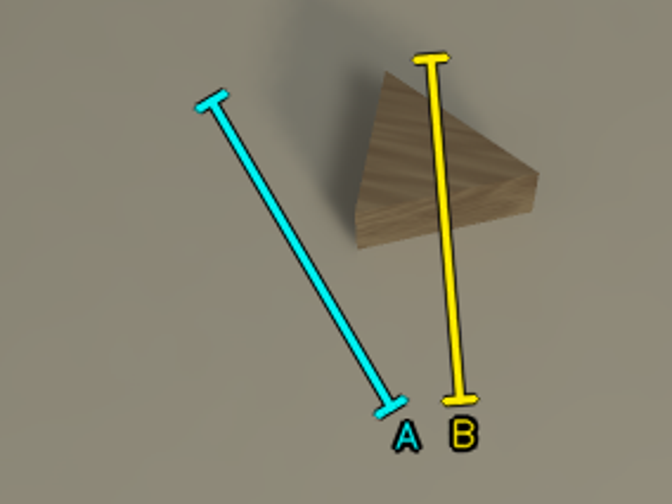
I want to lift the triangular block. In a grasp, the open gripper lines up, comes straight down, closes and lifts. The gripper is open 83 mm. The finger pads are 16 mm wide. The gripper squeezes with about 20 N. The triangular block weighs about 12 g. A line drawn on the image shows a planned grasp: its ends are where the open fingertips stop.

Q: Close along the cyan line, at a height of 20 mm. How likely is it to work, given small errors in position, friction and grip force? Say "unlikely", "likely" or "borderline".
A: unlikely
